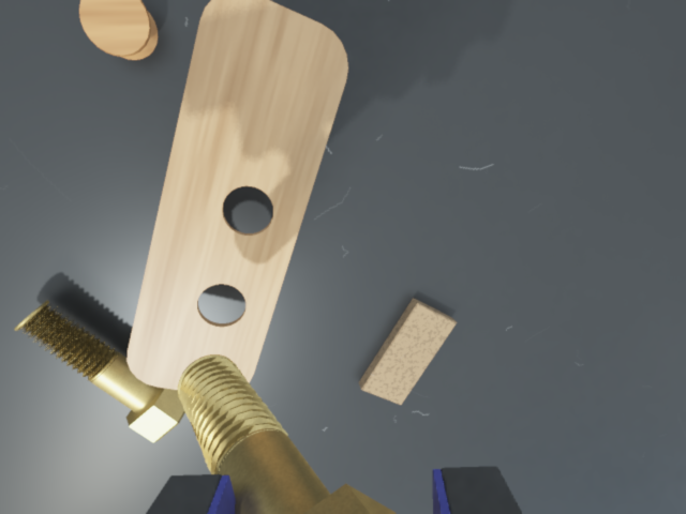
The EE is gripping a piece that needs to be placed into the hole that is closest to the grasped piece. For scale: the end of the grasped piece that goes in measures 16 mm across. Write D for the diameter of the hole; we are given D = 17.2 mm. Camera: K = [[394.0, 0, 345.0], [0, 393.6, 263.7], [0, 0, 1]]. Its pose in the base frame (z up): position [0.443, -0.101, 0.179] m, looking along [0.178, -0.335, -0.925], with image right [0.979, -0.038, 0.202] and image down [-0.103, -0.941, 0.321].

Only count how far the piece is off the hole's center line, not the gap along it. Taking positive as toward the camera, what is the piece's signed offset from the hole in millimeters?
-2.1 mm
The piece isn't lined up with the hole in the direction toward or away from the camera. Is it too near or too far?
Too far
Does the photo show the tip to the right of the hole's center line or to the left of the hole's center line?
right
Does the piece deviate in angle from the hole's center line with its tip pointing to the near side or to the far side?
far side
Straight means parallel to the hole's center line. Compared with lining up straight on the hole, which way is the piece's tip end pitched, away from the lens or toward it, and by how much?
Away from the lens, 9°
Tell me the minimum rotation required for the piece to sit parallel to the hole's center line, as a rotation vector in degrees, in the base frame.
[2, -22, 0]
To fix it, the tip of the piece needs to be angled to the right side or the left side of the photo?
It needs to be angled to the right side.
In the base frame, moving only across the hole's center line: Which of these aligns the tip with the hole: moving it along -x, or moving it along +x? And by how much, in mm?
0.1 mm +x
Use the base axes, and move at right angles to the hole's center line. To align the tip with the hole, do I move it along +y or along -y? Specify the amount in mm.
2.2 mm +y
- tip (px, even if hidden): (208, 380)
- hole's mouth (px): (221, 305)
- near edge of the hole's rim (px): (226, 284)
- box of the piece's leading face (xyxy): [179, 355, 235, 405]
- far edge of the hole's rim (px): (217, 326)
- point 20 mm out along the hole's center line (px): (216, 332)
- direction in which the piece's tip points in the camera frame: [-0.55, -0.23, 0.80]
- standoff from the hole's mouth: 42.7 mm
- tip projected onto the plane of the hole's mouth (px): (222, 311)
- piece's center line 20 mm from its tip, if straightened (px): (197, 435)
